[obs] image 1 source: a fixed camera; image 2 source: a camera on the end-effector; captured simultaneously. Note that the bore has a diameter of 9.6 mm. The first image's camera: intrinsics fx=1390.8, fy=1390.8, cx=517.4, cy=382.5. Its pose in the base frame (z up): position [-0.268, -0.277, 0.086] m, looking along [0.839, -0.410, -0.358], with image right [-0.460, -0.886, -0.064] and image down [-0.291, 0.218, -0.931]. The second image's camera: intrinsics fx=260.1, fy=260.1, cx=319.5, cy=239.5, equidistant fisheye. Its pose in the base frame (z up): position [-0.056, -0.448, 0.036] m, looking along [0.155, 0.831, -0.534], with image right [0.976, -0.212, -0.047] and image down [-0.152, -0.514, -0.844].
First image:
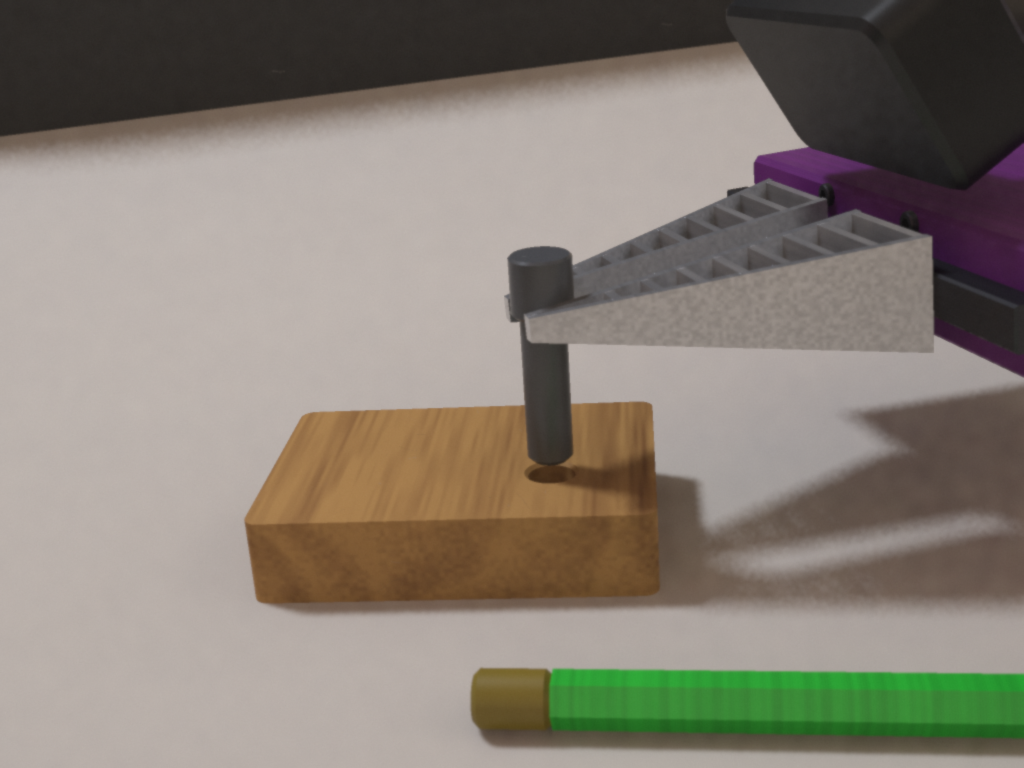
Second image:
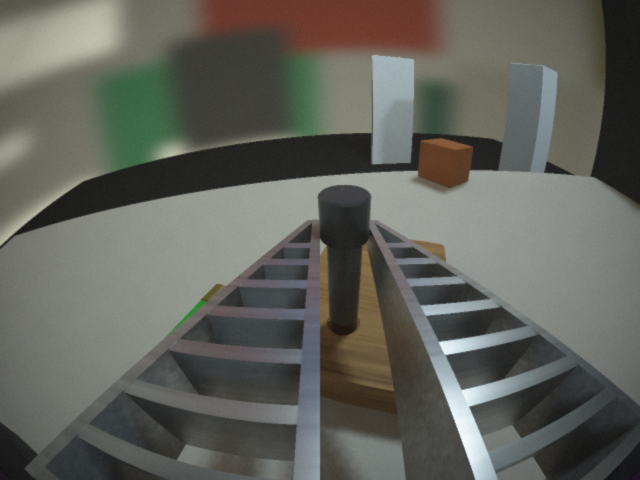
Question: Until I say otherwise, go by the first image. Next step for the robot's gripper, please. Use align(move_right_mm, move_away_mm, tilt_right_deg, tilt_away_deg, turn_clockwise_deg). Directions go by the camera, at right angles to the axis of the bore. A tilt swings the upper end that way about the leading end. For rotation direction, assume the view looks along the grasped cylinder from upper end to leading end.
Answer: align(0.0, 0.1, 0, 0, 0)
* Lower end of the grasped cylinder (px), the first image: x=550, y=458
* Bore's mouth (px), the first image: x=551, y=471
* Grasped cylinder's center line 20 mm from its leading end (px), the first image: x=545, y=365
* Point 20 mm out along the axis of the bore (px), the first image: x=545, y=379
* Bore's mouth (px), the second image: x=343, y=322
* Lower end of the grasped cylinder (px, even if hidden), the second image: x=343, y=317
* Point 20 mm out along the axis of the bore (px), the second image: x=344, y=277
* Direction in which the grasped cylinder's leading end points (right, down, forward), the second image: [0.05, 0.84, 0.54]
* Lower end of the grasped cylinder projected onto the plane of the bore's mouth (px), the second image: x=343, y=322
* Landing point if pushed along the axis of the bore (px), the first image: x=551, y=471
